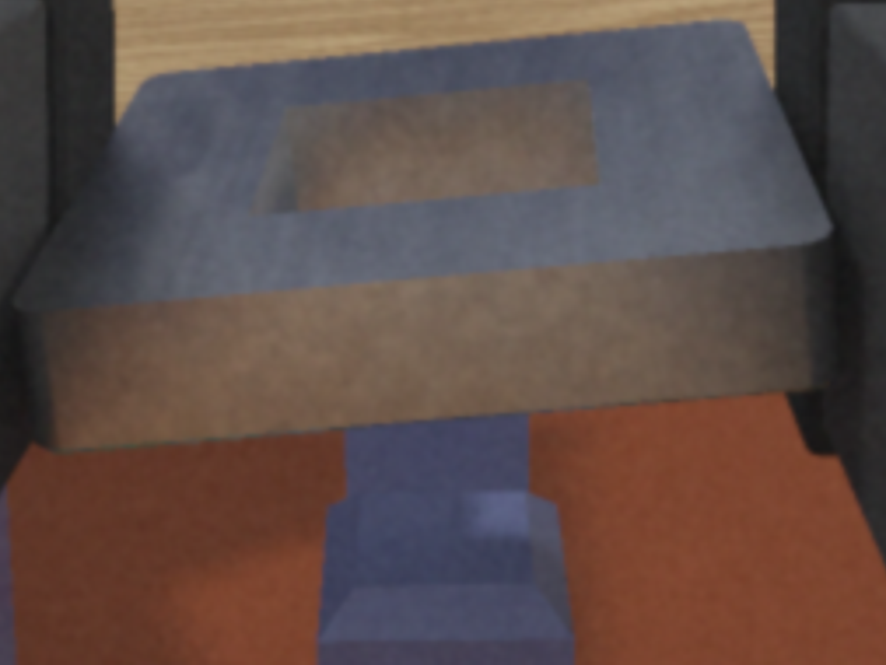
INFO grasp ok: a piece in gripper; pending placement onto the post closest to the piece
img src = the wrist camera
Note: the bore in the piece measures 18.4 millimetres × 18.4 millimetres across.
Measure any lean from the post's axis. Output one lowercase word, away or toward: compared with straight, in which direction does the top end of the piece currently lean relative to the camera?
away

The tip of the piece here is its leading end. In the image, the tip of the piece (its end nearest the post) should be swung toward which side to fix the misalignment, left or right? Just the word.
left

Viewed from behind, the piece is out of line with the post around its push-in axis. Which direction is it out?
Clockwise

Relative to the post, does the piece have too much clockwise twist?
Yes.

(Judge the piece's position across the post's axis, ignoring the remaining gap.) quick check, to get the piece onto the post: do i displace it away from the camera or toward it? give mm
toward the camera, 4.1 mm
